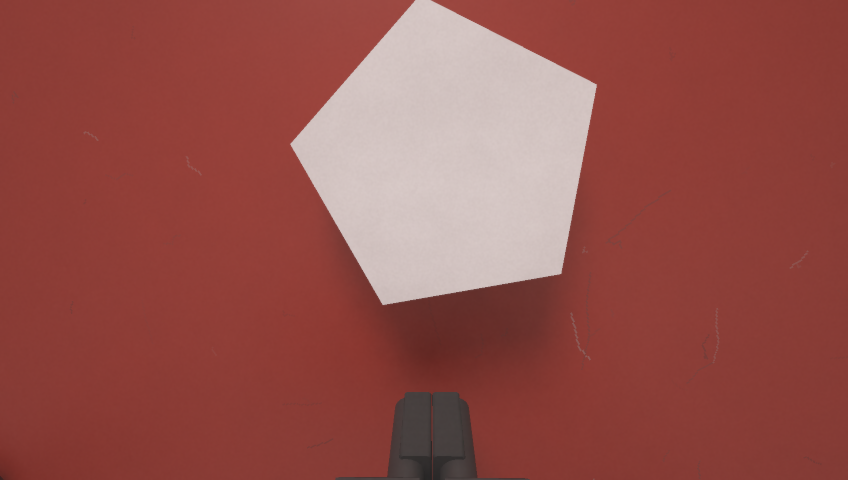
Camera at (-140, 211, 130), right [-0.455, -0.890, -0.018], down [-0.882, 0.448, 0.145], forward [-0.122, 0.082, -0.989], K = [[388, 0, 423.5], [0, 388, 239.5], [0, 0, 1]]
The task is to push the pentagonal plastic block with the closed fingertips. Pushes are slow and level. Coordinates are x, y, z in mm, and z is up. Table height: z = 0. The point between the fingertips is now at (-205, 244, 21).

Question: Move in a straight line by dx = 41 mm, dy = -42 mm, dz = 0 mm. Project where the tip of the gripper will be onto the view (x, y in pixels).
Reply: (497, 245)

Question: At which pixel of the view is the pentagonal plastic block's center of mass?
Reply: (447, 167)

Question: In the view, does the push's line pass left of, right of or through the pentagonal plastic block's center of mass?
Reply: Right of it

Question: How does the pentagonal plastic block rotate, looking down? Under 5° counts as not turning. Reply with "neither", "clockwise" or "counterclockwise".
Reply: counterclockwise

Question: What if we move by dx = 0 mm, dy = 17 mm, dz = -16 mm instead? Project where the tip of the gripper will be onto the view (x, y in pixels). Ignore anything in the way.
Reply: (389, 415)

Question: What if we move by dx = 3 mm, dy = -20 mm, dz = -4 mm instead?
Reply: (484, 384)

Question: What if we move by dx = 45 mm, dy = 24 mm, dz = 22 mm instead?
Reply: (261, 368)
